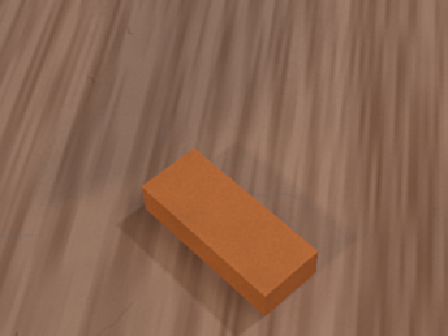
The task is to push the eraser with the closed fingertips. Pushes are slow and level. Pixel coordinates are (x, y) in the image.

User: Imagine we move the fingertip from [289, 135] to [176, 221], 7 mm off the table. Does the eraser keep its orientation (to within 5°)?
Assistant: No.
